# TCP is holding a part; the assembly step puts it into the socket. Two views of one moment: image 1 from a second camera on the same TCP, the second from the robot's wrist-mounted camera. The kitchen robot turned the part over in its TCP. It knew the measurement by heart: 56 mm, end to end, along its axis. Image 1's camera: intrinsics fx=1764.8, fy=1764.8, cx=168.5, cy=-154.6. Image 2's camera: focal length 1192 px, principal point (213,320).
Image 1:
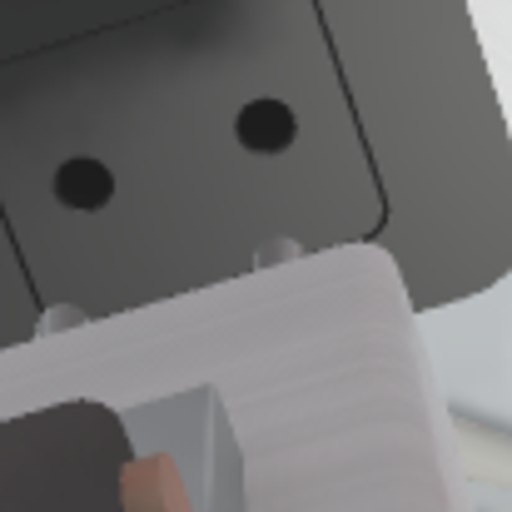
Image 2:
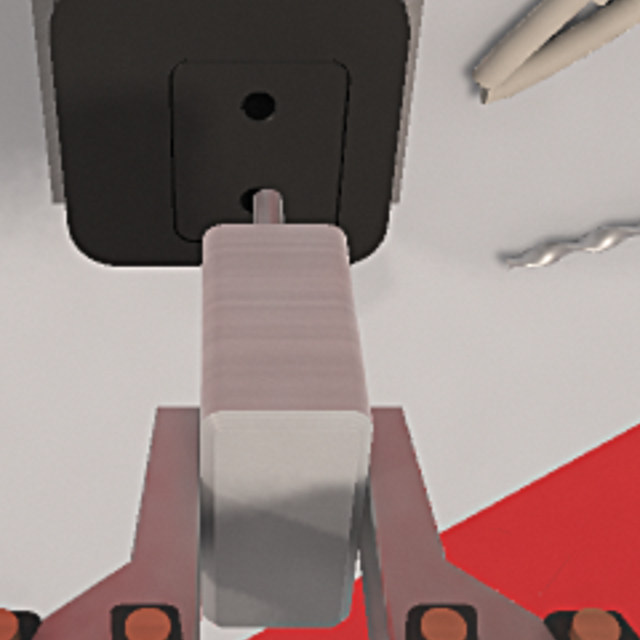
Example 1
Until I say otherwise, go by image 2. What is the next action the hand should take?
It's lined up and straight, so push it straight in.
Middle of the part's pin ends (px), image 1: (171,291)
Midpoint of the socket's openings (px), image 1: (173,156)
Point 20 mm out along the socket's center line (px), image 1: (169,249)
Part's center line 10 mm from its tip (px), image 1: (168,353)
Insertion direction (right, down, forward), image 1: [0.02, -0.24, 0.97]
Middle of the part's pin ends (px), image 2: (265,250)
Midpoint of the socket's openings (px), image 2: (257,156)
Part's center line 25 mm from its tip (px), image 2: (271,359)
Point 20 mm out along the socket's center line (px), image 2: (261,225)
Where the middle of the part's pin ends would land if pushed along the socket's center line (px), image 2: (260,155)
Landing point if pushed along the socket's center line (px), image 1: (176,160)
